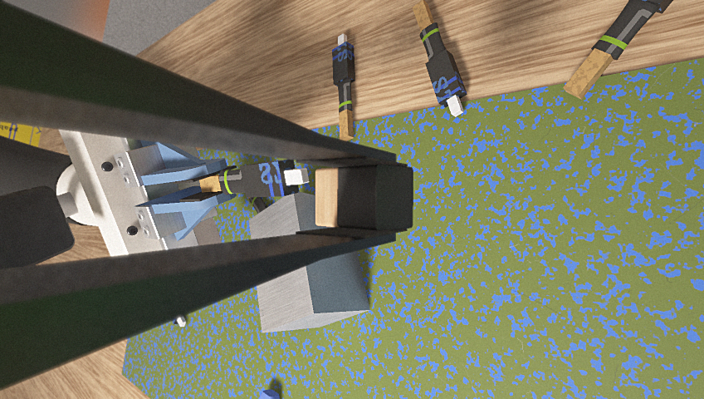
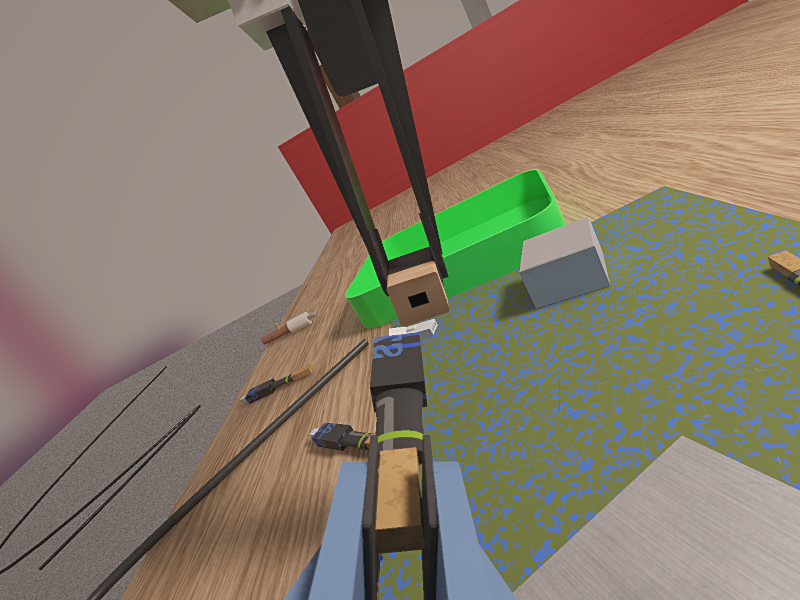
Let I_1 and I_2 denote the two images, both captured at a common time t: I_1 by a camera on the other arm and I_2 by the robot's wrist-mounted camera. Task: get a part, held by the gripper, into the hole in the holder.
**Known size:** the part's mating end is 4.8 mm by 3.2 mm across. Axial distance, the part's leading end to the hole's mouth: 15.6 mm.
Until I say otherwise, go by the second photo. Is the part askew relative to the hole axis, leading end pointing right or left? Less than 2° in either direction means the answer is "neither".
neither
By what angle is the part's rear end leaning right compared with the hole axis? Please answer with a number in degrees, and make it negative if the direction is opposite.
0
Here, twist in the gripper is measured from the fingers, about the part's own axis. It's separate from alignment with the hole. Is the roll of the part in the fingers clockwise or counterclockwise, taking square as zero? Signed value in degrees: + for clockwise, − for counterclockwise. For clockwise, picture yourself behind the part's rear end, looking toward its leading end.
-7
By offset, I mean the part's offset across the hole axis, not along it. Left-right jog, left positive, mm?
-6.6 mm
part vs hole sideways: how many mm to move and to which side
6.6 mm, right
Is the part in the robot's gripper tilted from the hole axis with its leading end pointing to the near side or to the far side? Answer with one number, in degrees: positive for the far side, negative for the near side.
3
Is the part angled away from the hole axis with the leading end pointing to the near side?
no
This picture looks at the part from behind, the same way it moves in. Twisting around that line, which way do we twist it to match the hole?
Counterclockwise.
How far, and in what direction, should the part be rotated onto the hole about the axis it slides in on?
12 degrees counterclockwise
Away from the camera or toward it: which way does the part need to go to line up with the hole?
toward
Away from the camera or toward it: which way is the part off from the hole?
away
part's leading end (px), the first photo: [304, 175]
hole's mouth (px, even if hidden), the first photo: [334, 197]
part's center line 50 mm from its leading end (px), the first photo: [227, 182]
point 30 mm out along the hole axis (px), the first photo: [279, 197]
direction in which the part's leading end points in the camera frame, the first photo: [0.73, -0.01, -0.69]
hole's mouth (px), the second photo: [418, 299]
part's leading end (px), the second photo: [398, 331]
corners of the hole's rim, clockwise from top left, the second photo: [408, 297], [424, 292], [428, 302], [412, 307]
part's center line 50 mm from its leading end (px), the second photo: [399, 451]
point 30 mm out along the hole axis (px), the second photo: [423, 350]
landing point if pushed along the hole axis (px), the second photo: [398, 307]
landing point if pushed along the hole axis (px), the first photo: [335, 174]
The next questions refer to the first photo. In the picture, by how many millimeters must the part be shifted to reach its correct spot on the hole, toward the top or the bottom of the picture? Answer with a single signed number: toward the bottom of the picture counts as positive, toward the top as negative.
+7.0 mm
